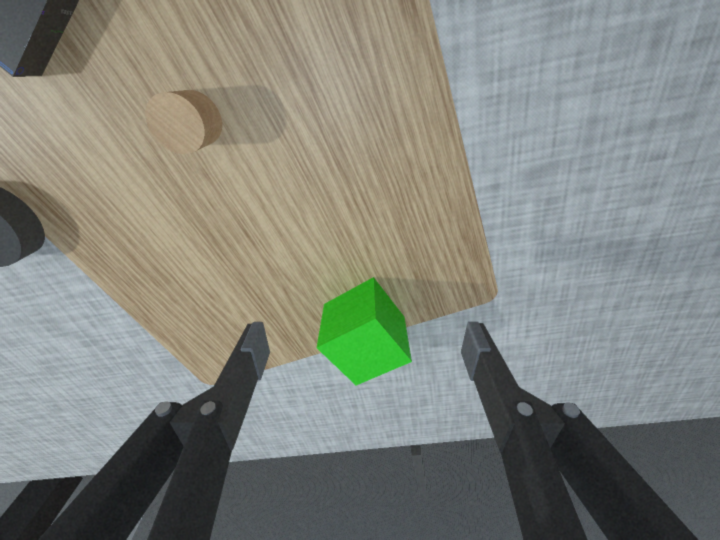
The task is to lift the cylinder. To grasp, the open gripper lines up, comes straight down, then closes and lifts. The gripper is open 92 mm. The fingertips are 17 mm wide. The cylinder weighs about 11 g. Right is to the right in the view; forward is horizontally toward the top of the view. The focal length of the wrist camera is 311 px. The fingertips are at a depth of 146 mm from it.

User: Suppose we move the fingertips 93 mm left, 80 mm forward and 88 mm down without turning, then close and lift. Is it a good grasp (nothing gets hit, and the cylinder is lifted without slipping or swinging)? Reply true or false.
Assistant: true

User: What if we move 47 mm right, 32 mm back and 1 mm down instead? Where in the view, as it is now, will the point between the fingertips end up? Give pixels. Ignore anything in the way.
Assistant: [454, 381]

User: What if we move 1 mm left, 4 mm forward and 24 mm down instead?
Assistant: [363, 298]

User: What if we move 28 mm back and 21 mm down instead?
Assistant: [364, 346]

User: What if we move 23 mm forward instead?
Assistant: [365, 298]

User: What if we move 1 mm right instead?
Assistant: [368, 337]

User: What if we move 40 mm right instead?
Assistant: [450, 337]

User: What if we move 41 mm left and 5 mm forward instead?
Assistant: [276, 329]

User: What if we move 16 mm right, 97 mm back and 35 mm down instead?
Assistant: [385, 399]
